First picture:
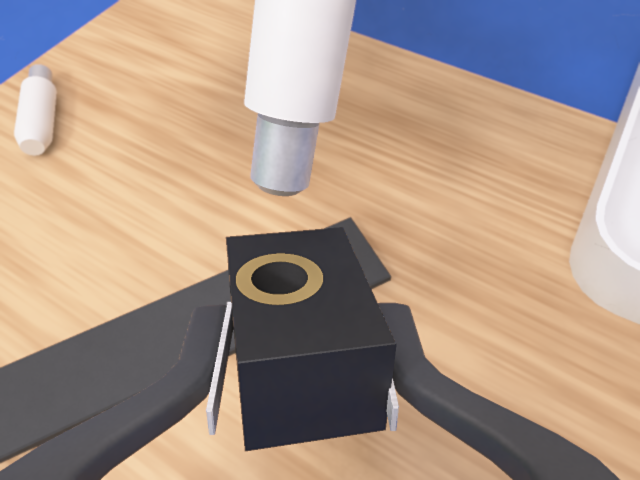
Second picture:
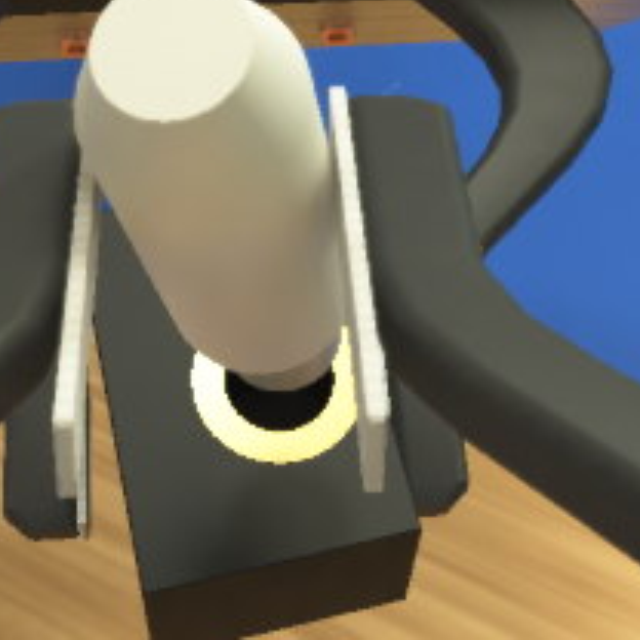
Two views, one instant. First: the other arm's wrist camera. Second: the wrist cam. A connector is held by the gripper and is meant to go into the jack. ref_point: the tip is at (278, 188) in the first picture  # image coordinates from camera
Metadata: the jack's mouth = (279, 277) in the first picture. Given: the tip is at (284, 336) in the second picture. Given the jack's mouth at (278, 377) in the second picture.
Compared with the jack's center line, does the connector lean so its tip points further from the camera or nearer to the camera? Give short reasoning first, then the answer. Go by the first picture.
Tip at (278, 188)
20 mm back along its center line: (295, 72)
If it were straight, that would be at (276, 73)
The difference has a component of 2.9 px further from the camera
At about 1.68 px/mm, that's 2.9 / 1.68 = 1.7 mm
Its rear end leans asin(1.7 / 20) = 5° that way, so its tip points nearer to the camera
Answer: Nearer
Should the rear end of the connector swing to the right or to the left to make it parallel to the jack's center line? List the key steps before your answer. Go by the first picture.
Tip at (278, 188)
20 mm back along its center line: (295, 72)
If it were straight, that would be at (276, 73)
The difference has a component of 19.3 px to the right
At about 6.32 px/mm, that's 19.3 / 6.32 = 3.1 mm
Its rear end leans asin(3.1 / 20) = 9° that way, so its tip points to the left
Answer: Left
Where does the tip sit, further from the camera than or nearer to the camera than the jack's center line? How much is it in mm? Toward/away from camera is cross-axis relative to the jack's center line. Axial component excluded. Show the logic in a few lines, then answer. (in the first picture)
The first picture: tip at (278, 188), jack at (279, 277)
The second picture: tip at (284, 336), jack at (278, 377)
Let g be the gap along the axis, d the offset away from the first picture's camera, and s the offset to the right in the first picture
s ≈ 0.2 mm
In the first picture it looks 15.7 mm out along the axis: 0.81 g + 0.58 d = 15.7
In the second picture it looks 3.4 mm out along the axis: 0.39 g - 0.91 d - 0.14 s = 3.4
Solving: g = 16.9 mm, d = 3.5 mm
Answer: Further, 3.5 mm
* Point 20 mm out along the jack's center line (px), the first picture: (277, 180)
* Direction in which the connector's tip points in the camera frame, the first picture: [-0.17, 0.89, 0.43]
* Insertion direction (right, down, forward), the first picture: [-0.02, 0.85, 0.52]
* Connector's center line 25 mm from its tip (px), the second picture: (241, 226)
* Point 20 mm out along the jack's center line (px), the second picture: (282, 282)
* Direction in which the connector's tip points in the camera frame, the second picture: [0.14, 0.53, 0.83]
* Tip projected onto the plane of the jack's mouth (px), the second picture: (280, 412)
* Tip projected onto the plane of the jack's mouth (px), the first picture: (280, 267)
